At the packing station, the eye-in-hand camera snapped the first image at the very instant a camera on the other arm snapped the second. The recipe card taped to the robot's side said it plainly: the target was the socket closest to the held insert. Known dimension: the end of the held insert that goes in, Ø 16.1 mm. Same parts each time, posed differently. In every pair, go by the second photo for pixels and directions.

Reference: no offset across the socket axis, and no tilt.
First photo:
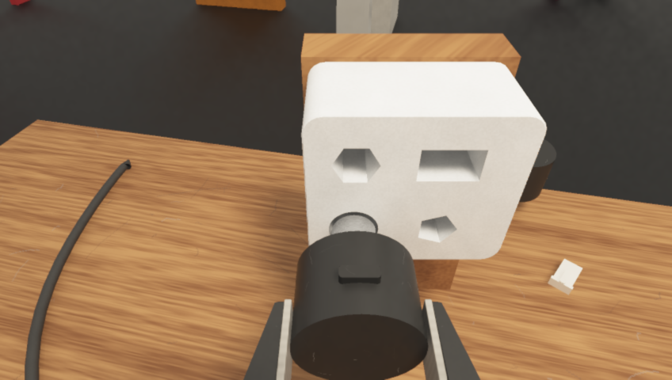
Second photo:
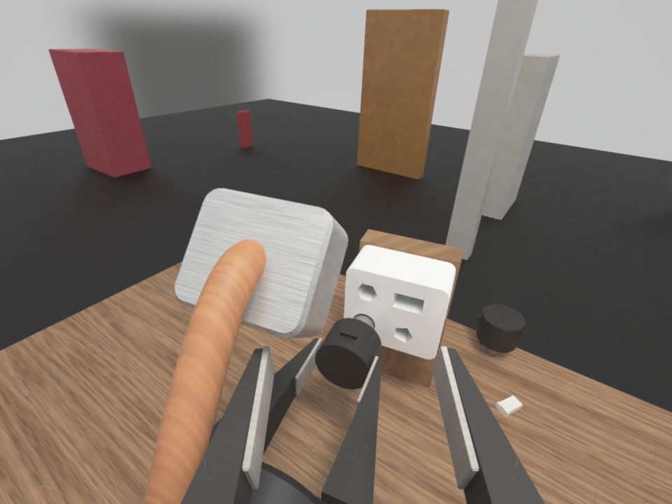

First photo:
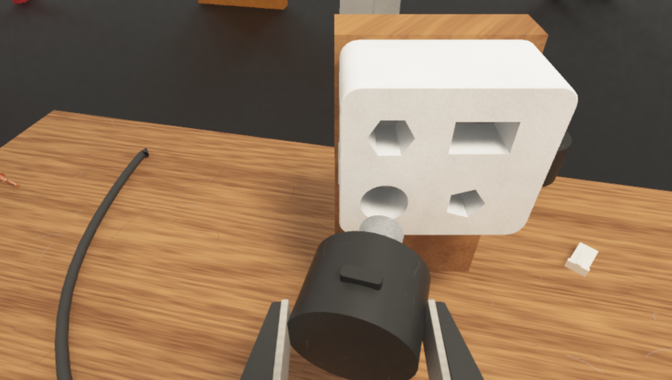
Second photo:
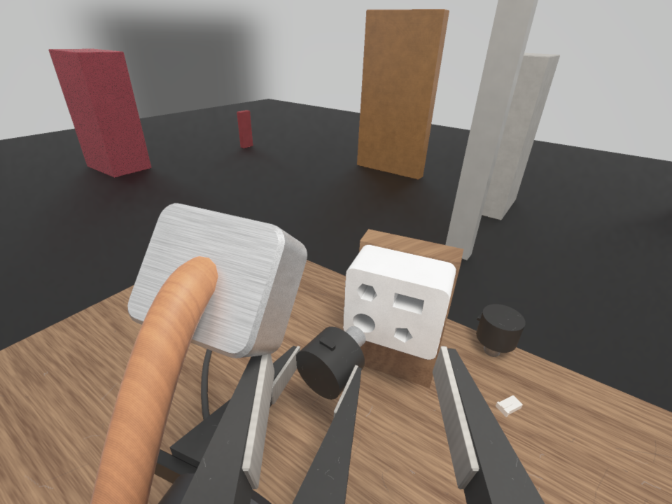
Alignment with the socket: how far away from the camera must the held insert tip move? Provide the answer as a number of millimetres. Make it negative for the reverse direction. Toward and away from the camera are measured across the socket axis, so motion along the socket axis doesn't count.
-3

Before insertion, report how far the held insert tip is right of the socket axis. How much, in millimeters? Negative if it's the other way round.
-1

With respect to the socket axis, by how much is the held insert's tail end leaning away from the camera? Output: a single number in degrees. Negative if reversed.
7
